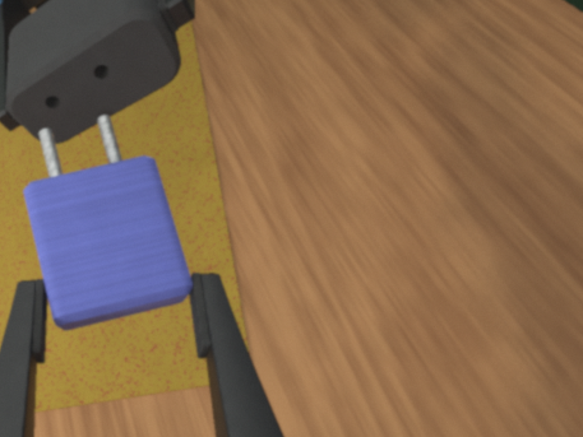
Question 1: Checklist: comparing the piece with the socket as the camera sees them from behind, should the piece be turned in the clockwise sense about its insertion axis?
No

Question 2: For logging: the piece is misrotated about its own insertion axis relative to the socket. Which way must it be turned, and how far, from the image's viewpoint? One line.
counterclockwise 30 degrees

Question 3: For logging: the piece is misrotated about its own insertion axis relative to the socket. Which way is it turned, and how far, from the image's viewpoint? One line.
clockwise 30 degrees

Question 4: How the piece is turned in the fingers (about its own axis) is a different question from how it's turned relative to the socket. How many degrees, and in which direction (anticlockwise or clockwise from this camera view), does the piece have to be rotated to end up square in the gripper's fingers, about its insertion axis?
2°, anticlockwise

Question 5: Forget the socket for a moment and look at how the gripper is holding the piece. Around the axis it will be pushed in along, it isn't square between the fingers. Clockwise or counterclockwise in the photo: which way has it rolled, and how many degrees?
clockwise, 2 degrees

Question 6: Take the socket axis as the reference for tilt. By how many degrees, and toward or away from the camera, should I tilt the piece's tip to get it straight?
14 degrees, away from the camera.

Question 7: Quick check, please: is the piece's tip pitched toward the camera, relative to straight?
Yes

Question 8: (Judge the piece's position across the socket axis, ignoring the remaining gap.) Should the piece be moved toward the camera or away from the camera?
toward the camera

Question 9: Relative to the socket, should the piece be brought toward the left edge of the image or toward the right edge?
It should be brought toward the right edge.

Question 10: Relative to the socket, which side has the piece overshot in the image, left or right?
Left

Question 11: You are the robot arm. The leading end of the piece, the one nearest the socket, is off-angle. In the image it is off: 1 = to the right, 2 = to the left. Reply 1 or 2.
2

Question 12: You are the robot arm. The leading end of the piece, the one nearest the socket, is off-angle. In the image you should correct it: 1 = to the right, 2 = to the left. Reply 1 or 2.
1

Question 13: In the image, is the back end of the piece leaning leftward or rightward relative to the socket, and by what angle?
Rightward, 11°
